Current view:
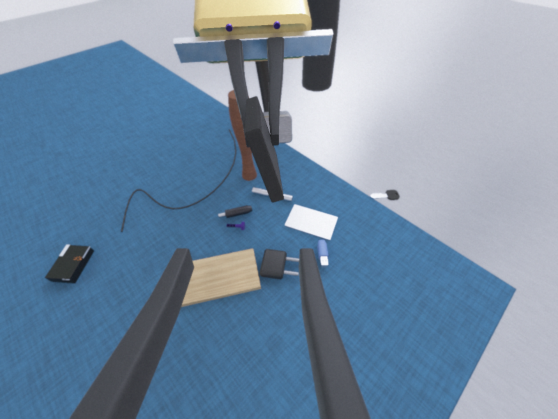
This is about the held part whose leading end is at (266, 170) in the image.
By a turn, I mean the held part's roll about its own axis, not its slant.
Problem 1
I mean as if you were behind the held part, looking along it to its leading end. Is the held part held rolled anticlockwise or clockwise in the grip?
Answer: clockwise
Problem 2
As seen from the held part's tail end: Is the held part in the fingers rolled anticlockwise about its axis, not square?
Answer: no
